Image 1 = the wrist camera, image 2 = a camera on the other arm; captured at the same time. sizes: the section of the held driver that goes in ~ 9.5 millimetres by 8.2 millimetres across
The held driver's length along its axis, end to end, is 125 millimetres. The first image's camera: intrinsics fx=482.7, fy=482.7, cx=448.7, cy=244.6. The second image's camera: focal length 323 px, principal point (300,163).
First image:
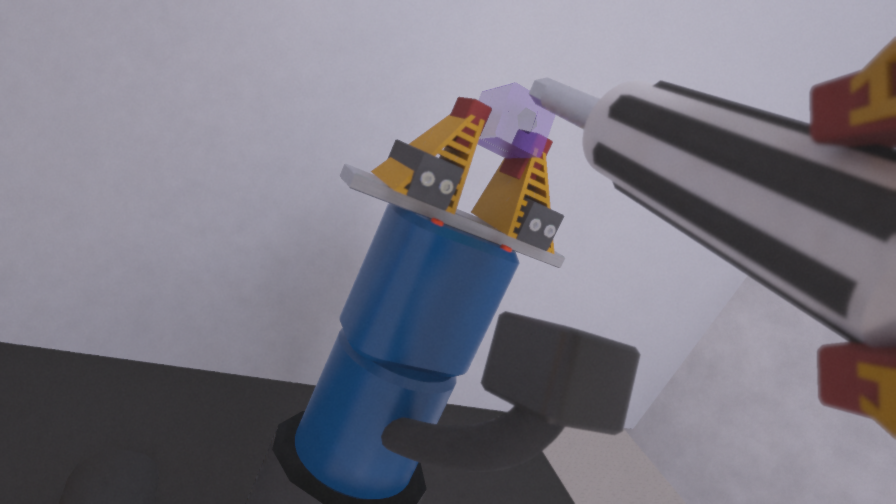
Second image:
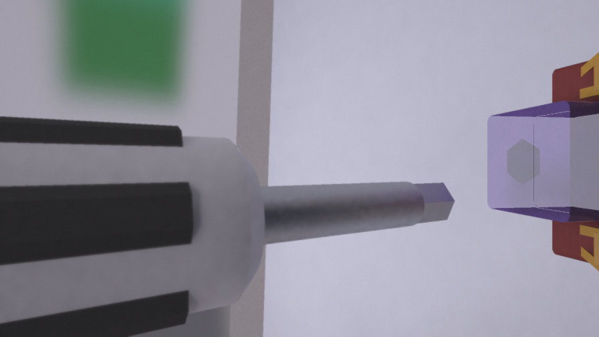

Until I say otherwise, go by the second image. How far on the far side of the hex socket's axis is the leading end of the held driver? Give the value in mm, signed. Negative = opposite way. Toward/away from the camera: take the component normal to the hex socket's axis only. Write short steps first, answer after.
The second image: tip at (438,201), hex socket at (522,161)
The first image: tip at (540,90), hex socket at (527,120)
Let g be the gap along the axis, d the offset away from the second image's camera, and s the offset downward in the second image
s ≈ 8.6 mm
In the second image it looks 15.8 mm out along the axis: 0.74 g + 0.67 d - 0.05 s = 15.8
In the first image it looks -9.5 mm across the axis (down is positive): -0.89 d - 0.46 s = -9.5
Solving: g = 16.3 mm, d = 6.2 mm
Answer: 6.2

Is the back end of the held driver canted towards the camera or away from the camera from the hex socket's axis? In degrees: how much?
towards, 21°

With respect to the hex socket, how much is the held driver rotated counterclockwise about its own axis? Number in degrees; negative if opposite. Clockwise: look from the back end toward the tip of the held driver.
-23
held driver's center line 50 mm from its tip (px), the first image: (626,130)
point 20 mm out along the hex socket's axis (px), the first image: (560,116)
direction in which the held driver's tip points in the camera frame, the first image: [-0.29, -0.48, 0.83]
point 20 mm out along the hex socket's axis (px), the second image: (436,161)
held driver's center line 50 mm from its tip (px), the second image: (219,218)
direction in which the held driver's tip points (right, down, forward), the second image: [0.88, 0.00, 0.48]
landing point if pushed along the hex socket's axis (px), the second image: (502,200)
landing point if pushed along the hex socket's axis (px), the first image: (514,96)

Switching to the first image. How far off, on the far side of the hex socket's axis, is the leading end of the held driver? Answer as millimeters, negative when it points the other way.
-4.4

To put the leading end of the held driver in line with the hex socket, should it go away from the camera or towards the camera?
away
